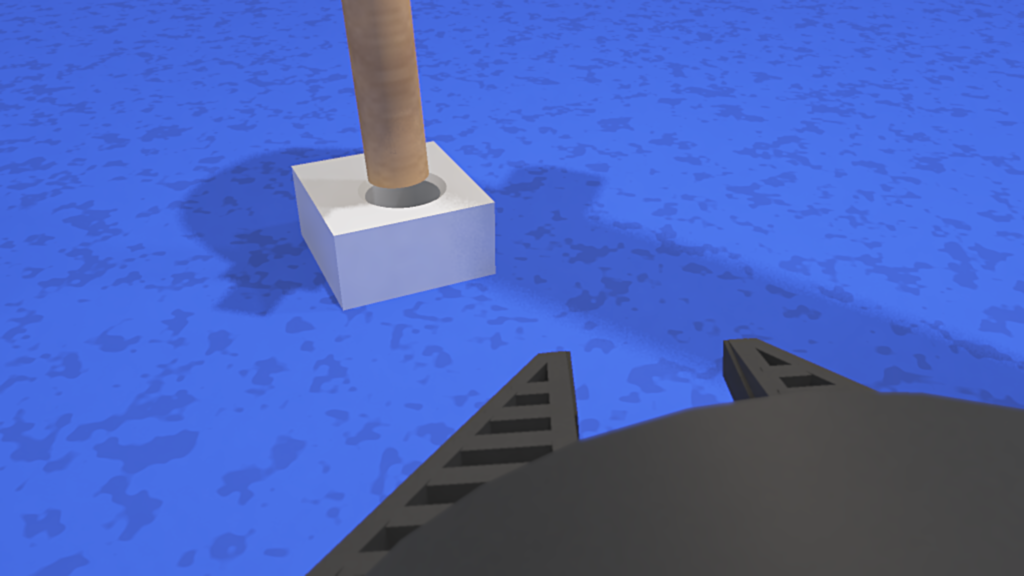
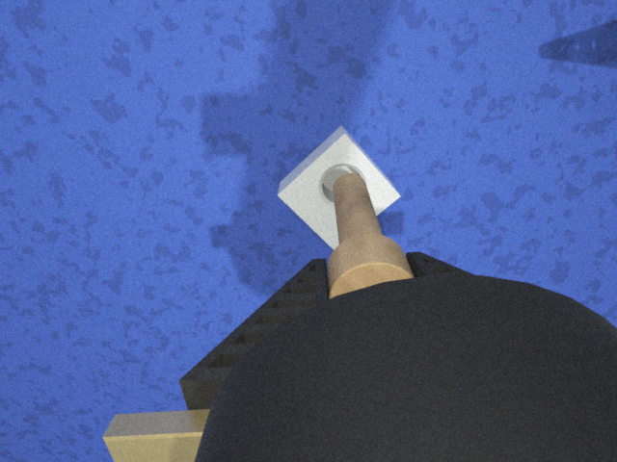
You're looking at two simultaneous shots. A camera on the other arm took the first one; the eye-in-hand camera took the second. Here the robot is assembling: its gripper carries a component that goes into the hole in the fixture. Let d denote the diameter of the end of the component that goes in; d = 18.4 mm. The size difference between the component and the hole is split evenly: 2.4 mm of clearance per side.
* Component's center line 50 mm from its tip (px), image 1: x=376, y=4
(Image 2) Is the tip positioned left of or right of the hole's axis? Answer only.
Right
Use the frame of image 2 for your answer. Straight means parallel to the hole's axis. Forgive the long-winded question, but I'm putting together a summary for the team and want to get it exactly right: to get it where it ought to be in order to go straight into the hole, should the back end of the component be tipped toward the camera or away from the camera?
Toward
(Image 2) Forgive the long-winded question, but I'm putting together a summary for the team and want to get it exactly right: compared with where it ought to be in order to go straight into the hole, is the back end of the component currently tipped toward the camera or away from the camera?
Away
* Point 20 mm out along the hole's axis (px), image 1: x=397, y=126
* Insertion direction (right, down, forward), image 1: [0.00, 0.85, 0.53]
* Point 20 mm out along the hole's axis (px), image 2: x=345, y=199
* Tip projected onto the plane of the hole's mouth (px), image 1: x=399, y=193
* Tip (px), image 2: x=349, y=189
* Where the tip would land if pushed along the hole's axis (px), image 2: x=348, y=185
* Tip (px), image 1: x=398, y=175
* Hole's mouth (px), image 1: x=402, y=188
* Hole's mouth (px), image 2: x=342, y=186
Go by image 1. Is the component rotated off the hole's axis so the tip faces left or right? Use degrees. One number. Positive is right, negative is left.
3
